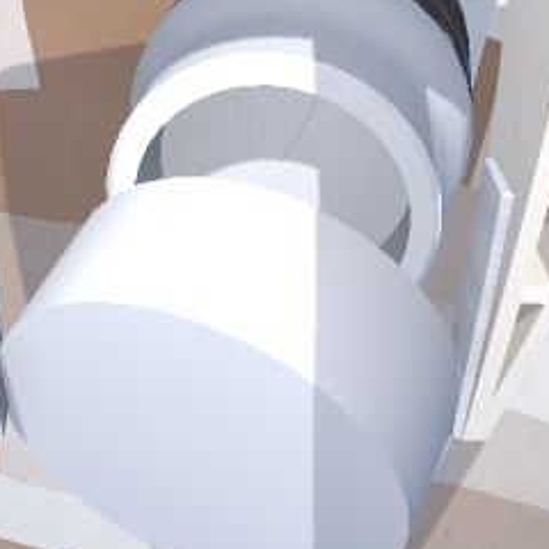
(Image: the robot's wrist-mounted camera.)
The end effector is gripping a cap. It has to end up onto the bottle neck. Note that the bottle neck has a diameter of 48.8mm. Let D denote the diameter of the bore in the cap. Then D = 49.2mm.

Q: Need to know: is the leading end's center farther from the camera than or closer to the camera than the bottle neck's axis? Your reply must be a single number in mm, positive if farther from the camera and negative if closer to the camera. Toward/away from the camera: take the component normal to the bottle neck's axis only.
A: 3.5
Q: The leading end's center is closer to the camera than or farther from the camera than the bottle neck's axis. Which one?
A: Farther
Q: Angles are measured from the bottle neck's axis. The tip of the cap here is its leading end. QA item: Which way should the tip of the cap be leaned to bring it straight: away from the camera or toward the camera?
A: The tip should be leaned 18° away from the camera.
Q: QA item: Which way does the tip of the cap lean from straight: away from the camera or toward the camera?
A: The tip leans 18° toward the camera.
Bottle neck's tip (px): (270, 214)
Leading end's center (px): (260, 339)
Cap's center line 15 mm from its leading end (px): (212, 429)
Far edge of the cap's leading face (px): (235, 445)
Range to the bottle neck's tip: 15.8 cm
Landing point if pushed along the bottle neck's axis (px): (287, 241)
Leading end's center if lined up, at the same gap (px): (239, 308)
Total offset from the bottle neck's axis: 5.0 mm
